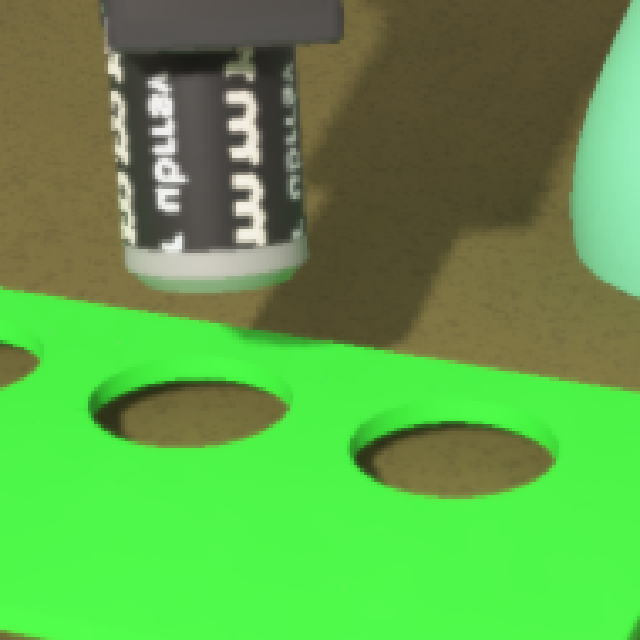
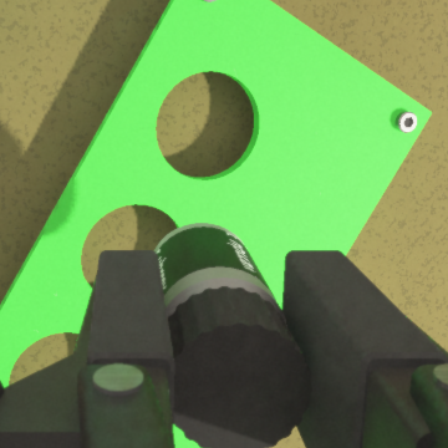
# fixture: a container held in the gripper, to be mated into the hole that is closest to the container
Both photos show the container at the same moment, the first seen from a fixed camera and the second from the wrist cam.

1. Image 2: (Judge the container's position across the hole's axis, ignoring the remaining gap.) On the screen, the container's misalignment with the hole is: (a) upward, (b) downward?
(a) upward

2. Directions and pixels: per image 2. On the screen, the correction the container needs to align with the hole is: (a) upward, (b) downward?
(b) downward

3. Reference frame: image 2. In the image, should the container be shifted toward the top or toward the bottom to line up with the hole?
Toward the bottom

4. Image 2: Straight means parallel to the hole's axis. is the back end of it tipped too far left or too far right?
left

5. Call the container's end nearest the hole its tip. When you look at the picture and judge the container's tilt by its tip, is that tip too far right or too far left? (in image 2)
The tip is too far right.

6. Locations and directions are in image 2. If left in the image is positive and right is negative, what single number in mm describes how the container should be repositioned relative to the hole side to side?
+9 mm

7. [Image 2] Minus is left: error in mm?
9 mm
